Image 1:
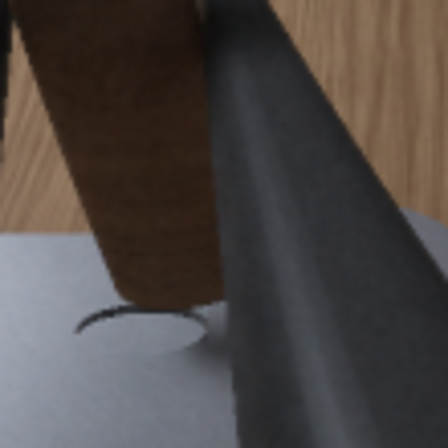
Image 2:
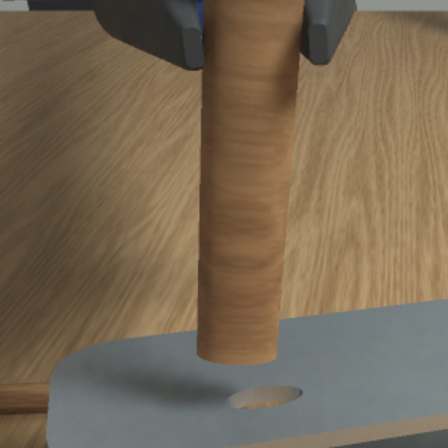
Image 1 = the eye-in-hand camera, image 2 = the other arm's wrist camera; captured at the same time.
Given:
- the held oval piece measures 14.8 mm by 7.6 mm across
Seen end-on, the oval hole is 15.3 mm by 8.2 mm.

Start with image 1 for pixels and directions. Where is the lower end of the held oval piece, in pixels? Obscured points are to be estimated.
x=182, y=284

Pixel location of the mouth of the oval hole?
x=142, y=329

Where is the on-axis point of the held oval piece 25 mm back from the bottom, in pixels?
x=154, y=191

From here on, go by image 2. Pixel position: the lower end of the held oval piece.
x=237, y=354

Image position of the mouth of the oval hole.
x=264, y=396

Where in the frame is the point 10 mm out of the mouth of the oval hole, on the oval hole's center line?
x=259, y=351

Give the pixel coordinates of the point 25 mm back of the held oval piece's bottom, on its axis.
x=243, y=227

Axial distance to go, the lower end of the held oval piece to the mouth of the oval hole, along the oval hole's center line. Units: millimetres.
11.0 mm

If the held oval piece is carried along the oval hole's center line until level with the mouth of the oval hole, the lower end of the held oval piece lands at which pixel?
x=243, y=404

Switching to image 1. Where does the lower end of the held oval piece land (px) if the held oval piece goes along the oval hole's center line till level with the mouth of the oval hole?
x=178, y=314

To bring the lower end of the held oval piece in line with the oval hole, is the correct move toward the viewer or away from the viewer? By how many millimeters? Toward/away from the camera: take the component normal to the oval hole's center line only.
toward, 2.6 mm

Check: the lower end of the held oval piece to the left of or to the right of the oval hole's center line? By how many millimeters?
right, 3.9 mm

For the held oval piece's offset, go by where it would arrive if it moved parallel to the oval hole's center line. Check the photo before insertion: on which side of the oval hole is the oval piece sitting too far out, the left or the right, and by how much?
The right, 3.9 mm

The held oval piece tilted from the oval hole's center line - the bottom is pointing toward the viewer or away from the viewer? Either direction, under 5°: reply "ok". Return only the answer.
ok

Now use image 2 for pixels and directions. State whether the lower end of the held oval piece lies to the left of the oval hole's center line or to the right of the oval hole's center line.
left
